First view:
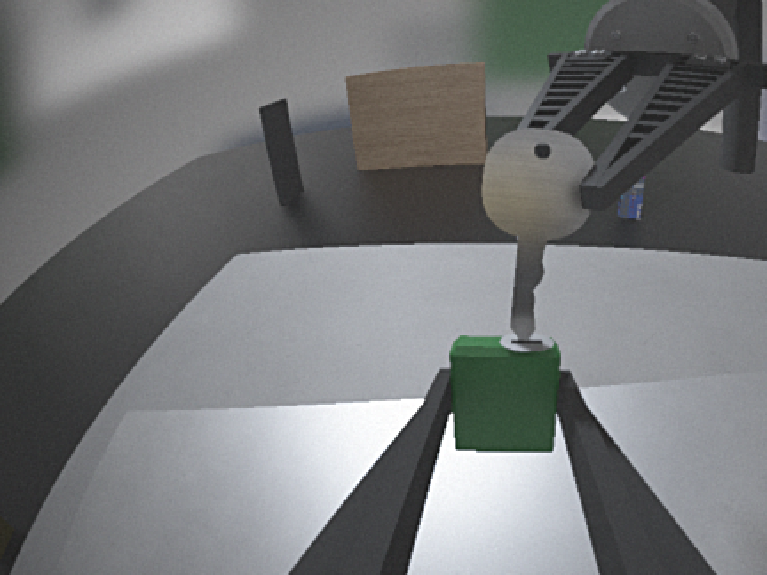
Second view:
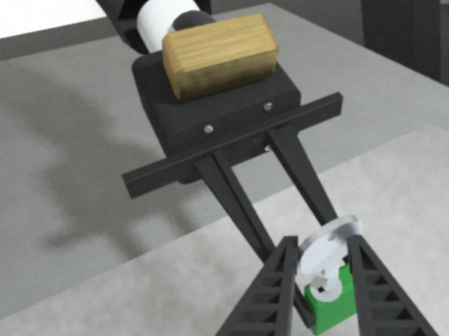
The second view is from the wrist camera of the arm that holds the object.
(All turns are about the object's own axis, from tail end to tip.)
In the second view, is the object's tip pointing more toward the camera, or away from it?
Away
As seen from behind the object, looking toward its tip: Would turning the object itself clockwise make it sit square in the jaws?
Yes
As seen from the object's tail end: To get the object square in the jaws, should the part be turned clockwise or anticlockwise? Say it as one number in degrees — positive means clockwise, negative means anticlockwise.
+30
